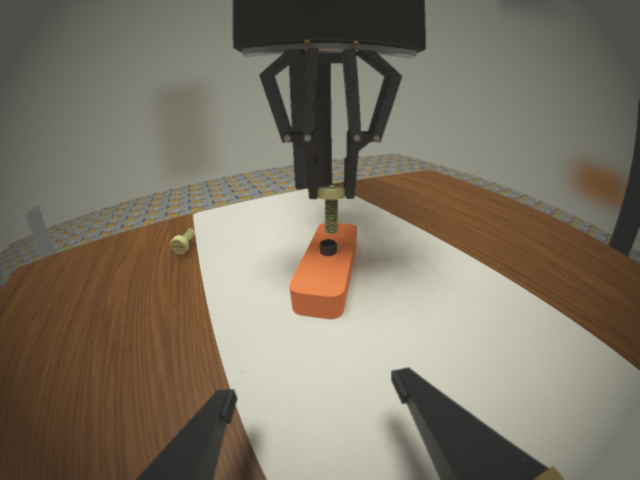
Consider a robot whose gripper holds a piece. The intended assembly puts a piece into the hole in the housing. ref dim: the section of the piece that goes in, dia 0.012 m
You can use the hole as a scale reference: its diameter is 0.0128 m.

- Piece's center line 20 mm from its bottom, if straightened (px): (331, 211)
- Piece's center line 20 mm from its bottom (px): (331, 209)
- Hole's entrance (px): (328, 242)
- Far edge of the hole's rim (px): (328, 239)
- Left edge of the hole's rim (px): (321, 243)
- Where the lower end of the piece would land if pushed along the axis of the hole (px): (331, 244)
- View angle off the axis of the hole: 61°
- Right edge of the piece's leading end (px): (338, 232)
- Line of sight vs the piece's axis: 74°
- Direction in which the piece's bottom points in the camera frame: [0.02, 0.95, 0.30]
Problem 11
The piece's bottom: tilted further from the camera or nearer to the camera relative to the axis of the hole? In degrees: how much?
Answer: Nearer, 11°
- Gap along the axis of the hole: 11 mm
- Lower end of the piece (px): (331, 232)
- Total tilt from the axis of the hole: 11°
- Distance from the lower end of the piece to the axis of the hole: 4 mm
